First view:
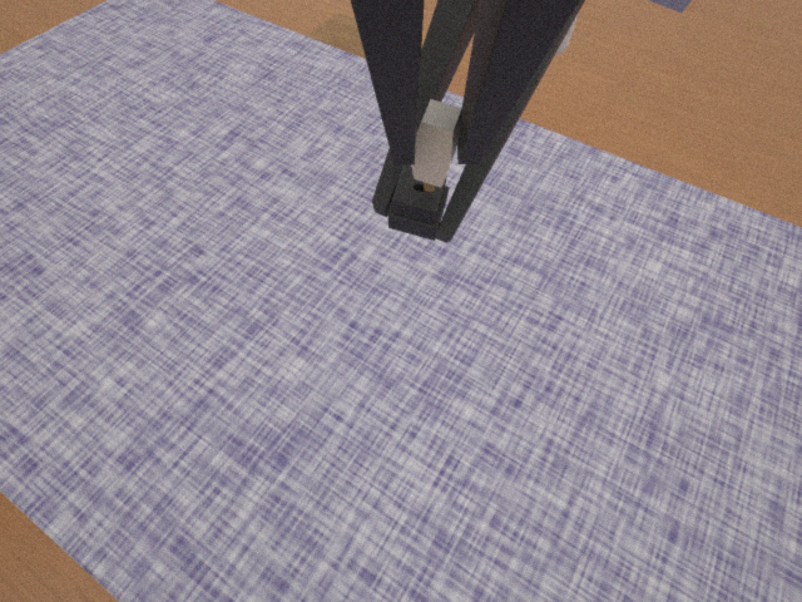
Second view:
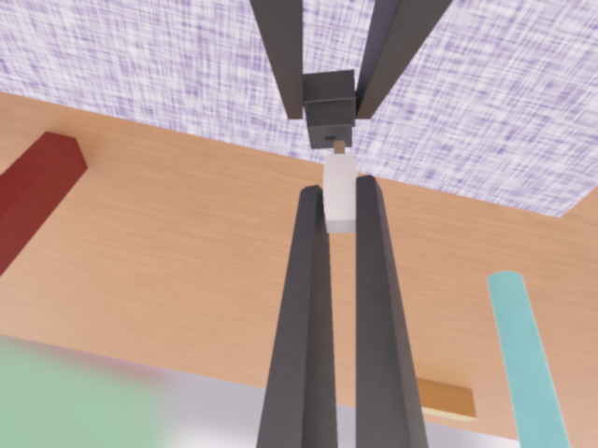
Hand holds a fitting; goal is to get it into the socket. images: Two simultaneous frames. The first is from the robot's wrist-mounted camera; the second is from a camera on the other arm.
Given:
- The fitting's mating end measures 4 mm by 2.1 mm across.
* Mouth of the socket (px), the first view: [419, 187]
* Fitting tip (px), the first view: [428, 189]
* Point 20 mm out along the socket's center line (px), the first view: [422, 157]
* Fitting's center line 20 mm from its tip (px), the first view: [435, 151]
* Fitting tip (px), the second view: [339, 142]
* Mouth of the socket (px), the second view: [330, 138]
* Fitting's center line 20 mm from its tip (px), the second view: [340, 186]
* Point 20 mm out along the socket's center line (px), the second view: [330, 186]
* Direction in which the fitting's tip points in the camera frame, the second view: [0.04, -0.87, 0.49]
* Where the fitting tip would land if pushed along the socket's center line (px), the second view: [339, 138]
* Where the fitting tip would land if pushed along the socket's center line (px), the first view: [428, 191]
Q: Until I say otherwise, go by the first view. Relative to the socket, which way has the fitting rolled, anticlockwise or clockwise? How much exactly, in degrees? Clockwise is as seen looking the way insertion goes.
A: Can't tell exactly from this view: somewhere between 26° clockwise and 2° anticlockwise. I'd look again from closer, or from another side.
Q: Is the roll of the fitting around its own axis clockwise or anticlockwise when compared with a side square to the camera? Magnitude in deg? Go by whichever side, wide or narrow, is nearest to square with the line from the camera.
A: Unclear from this view: probably between 14° clockwise and 15° anticlockwise. A closer look or another angle would help.
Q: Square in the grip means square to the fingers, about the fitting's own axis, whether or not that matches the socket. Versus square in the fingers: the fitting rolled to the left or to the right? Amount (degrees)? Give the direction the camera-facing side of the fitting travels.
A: Unclear from this view: somewhere between 43° left and 15° left. A closer look or another angle would help.
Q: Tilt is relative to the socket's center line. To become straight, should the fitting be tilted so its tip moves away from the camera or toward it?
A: It should be tilted so its tip moves away from the camera.
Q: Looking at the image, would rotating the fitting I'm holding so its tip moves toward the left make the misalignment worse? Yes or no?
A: Yes
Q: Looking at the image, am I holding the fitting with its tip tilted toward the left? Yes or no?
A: Yes
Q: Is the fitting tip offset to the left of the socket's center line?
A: No
